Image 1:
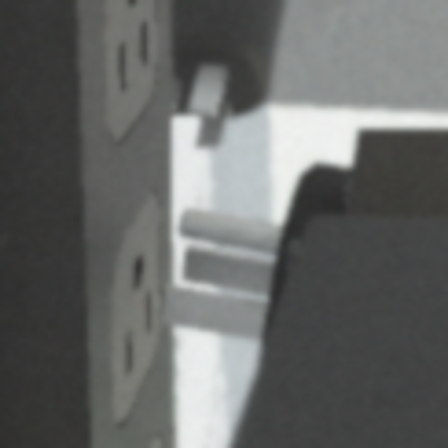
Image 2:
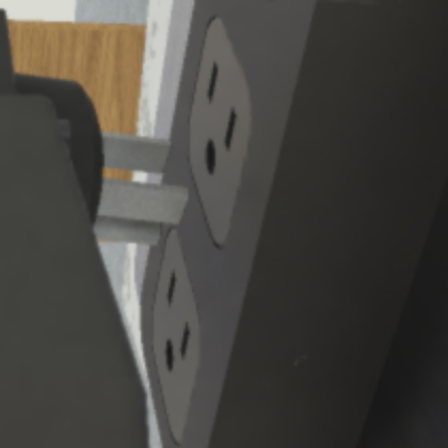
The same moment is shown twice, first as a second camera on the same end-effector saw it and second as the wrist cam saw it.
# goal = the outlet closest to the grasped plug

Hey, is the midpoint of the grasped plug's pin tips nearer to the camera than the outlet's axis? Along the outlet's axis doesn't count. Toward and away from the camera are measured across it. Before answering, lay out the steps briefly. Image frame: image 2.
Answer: Image 2: tip at (167, 204), outlet at (216, 129)
Image 1: tip at (177, 254), outlet at (138, 304)
Let g be the gap along the axis, d the offset away from image 2's camera, and s the offset downward in image 2
s ≈ 12.7 mm
In image 2 it looks 8.2 mm out along the axis: 0.96 g + 0.27 d - 0.01 s = 8.2
In image 1 it looks -7.9 mm across the axis (down is positive): -0.94 d - 0.34 s = -7.9
Solving: g = 7.6 mm, d = 3.8 mm
So: No
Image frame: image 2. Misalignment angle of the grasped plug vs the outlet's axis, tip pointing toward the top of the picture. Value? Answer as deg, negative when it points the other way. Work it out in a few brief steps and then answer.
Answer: Tip at (167, 204)
10 mm back along its center line: (111, 198)
If it were straight, that would be at (109, 203)
The difference has a component of 5.4 px toward the top of the picture
At about 6.11 px/mm, that's 5.4 / 6.11 = 0.9 mm
Its back end leans asin(0.9 / 10) = 5° that way, so its tip points toward the bottom of the picture
So: -5
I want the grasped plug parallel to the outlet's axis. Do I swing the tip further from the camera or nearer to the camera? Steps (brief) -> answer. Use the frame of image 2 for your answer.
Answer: Tip at (167, 204)
10 mm back along its center line: (111, 198)
If it were straight, that would be at (109, 203)
The difference has a component of 1.3 px nearer to the camera
At about 1.13 px/mm, that's 1.3 / 1.13 = 1.2 mm
Its back end leans asin(1.2 / 10) = 7° that way, so its tip points further from the camera
So: Nearer
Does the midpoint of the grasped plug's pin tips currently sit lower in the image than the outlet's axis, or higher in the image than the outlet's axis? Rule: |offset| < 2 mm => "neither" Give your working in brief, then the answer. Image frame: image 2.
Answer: Tip at (167, 204), outlet at (216, 129)
Gap along the axis ≈ 7.6 mm
Pushed straight in, it lands at (211, 206)
Its miss has a component of 76.6 px toward the bottom of the picture
Scale that way ≈ 6.04 px/mm
Offset = 76.6 / 6.04 = 12.7 mm
So: Lower
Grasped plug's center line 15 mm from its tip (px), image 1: (270, 271)
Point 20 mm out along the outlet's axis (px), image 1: (260, 309)
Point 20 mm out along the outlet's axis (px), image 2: (99, 126)
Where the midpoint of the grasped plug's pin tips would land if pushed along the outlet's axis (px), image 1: (128, 252)
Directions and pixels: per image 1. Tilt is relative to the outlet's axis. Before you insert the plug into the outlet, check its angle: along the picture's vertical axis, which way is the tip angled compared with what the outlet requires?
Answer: Up
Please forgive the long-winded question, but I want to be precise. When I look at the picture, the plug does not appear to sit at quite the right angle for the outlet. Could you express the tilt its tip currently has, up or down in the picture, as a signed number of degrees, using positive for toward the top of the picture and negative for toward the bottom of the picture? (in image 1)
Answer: +8°
